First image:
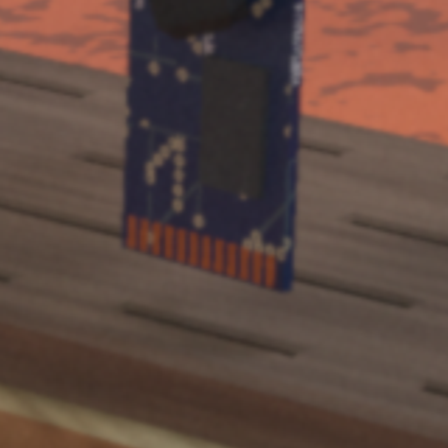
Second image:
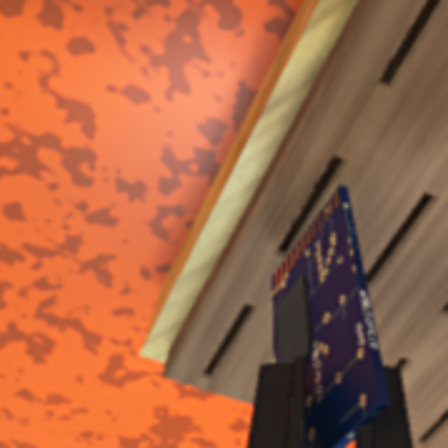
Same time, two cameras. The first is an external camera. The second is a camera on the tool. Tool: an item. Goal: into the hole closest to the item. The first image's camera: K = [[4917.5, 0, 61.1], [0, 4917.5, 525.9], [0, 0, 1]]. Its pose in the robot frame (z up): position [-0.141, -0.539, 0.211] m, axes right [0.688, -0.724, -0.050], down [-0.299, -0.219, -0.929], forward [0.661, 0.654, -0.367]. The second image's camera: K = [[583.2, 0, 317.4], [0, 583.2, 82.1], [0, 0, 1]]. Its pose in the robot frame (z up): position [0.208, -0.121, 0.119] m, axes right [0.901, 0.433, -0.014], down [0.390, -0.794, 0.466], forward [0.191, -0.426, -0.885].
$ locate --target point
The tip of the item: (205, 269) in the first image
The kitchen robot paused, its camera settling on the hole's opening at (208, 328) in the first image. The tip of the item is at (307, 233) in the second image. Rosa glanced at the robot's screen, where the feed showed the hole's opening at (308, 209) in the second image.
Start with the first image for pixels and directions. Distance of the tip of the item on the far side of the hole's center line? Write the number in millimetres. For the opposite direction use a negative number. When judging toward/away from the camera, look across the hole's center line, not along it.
0.0

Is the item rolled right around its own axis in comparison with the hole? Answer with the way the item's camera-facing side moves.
no

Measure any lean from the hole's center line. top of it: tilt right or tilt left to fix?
left

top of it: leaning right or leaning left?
right

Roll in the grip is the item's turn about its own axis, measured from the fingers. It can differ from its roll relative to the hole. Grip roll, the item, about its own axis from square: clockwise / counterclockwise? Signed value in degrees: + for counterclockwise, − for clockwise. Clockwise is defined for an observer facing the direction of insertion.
-30

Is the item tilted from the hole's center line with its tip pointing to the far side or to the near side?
near side

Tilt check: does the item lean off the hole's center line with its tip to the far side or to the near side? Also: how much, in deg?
5 degrees to the near side
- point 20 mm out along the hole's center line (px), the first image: (201, 156)
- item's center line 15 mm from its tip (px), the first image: (210, 136)
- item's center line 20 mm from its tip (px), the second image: (317, 327)
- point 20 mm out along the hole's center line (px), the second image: (305, 289)
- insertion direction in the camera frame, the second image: [0.01, -0.47, 0.88]
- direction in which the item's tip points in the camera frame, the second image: [-0.09, -0.51, 0.86]
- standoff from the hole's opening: 6.9 mm
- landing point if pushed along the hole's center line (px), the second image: (308, 208)
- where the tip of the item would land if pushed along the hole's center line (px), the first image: (208, 328)

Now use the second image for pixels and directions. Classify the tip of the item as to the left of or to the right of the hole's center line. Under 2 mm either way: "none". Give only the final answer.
none

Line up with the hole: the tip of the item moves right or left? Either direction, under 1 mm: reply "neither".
neither
